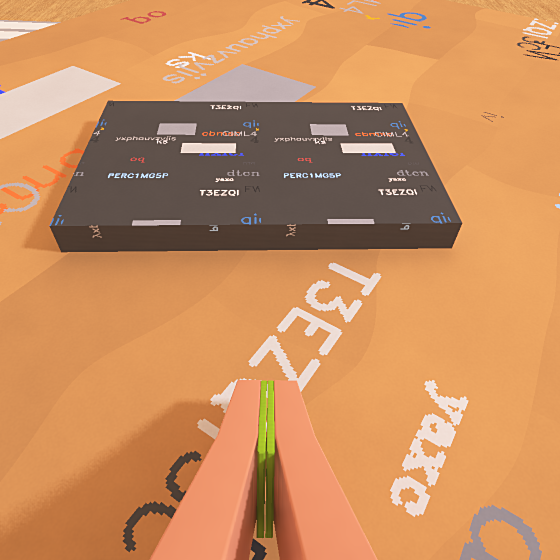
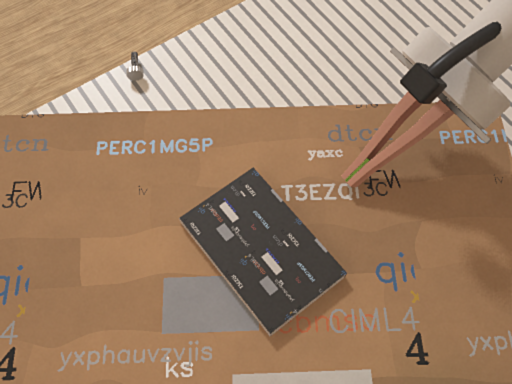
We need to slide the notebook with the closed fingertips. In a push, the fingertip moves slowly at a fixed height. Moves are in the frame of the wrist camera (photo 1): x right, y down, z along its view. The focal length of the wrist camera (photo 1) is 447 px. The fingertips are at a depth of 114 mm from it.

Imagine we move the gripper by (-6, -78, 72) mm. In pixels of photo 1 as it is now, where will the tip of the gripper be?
(257, 173)

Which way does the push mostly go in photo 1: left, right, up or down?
up

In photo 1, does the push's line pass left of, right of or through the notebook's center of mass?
Through it

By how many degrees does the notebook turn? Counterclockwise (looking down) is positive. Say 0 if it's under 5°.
0
